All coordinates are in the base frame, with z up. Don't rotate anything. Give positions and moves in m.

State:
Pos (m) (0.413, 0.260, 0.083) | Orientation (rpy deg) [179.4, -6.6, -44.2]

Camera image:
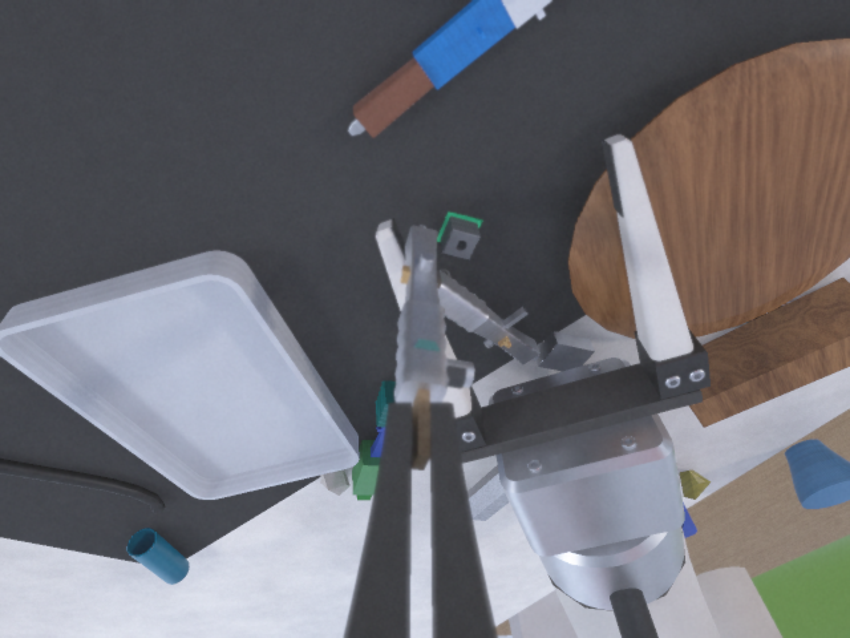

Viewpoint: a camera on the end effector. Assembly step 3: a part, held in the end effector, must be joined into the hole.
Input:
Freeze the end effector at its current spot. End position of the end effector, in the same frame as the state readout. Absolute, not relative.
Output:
(0.413, 0.260, 0.083)
